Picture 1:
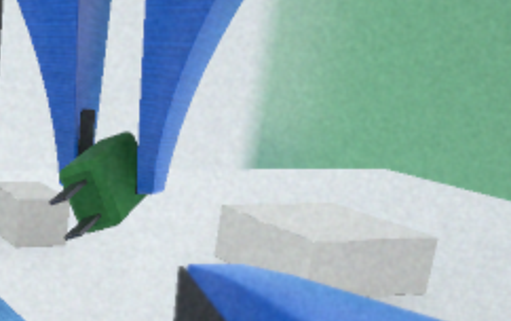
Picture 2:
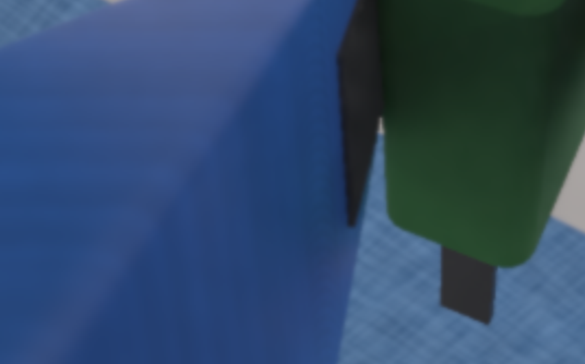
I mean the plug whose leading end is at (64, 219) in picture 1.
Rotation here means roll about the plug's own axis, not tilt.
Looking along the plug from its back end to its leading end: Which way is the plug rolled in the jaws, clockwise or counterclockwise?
clockwise
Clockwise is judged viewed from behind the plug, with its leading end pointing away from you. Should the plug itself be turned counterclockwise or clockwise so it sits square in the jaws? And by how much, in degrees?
counterclockwise, 22°
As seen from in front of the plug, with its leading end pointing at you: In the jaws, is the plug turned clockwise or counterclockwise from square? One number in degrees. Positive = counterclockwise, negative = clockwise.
22
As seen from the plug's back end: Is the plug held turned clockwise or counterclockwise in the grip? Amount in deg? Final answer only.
clockwise, 22°
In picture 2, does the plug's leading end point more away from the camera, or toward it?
away
